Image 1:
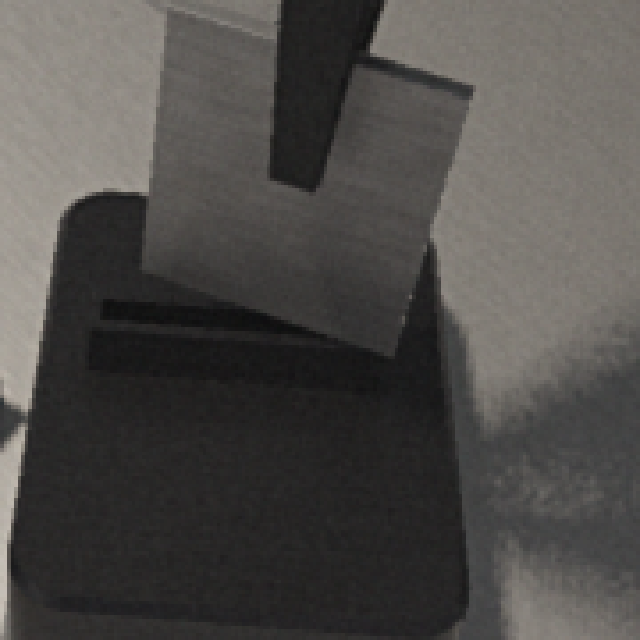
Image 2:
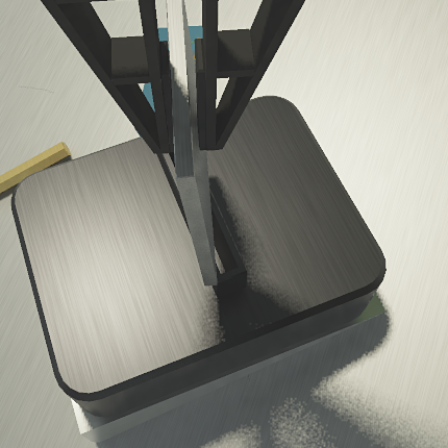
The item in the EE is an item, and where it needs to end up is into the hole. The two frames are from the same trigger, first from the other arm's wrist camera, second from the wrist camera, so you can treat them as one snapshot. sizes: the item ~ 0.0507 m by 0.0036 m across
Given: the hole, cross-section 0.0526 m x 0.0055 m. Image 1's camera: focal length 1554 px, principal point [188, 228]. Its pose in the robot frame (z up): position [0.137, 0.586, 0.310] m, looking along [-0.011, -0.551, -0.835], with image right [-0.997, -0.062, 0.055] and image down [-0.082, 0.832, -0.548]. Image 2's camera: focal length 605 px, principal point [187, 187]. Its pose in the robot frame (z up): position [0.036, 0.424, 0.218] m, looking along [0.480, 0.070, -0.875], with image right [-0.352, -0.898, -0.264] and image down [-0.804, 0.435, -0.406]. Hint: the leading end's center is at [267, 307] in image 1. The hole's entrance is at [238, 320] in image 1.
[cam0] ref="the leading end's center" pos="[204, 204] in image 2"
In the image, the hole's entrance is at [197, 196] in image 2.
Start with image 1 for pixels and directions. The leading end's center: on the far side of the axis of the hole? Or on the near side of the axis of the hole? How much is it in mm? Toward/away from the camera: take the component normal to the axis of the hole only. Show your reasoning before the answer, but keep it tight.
Image 1: leading end at [267, 307], hole at [238, 320]
Image 2: leading end at [204, 204], hole at [197, 196]
Let g be the gap along the axis, d the offset away from image 1's camera, and s the offset to the right in image 1
s ≈ 5.2 mm
In image 1 it looks 3.2 mm out along the axis: 0.69 g + 0.73 d - 0.01 s = 3.2
In image 2 it looks 2.1 mm across the axis (right is positive): 0.98 d + 0.21 s = 2.1
Solving: g = 3.6 mm, d = 1.0 mm
Final answer: Far side, 1.0 mm

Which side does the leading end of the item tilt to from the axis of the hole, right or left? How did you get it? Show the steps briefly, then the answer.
Leading end at [267, 307]
30 mm back along its center line: [289, 199]
If it were straight, that would be at [284, 190]
The difference has a component of 5.2 px right
At about 5.67 px/mm, that's 5.2 / 5.67 = 0.9 mm
Its back end leans asin(0.9 / 30) = 2° that way, so its leading end points left
Final answer: Left

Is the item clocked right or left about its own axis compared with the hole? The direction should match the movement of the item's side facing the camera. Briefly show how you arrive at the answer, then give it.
Across its leading end, its midline runs from [144, 264] to [394, 351]
Matched to the hole, that would run from [135, 294] to [399, 320]
So it's rolled about 18° left
Final answer: Left

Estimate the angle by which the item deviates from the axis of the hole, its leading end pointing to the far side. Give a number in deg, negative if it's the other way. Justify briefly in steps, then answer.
If it were straight, the item would be seen about 44° from end-on
It's seen about 40° from end-on
Its back end leans 44 - 40 = 4° to the near side, so its leading end points to the far side
Final answer: 4
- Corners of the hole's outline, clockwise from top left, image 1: [102, 298], [374, 320], [375, 342], [99, 319]
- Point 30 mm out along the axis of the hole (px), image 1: [253, 205]
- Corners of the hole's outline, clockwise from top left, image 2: [160, 135], [176, 129], [238, 267], [220, 274]
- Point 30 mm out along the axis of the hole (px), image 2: [192, 142]
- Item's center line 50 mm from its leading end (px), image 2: [186, 111]
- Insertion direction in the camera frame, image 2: [0.05, 0.49, 0.87]
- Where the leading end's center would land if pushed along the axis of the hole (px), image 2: [205, 210]
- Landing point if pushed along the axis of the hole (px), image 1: [265, 320]
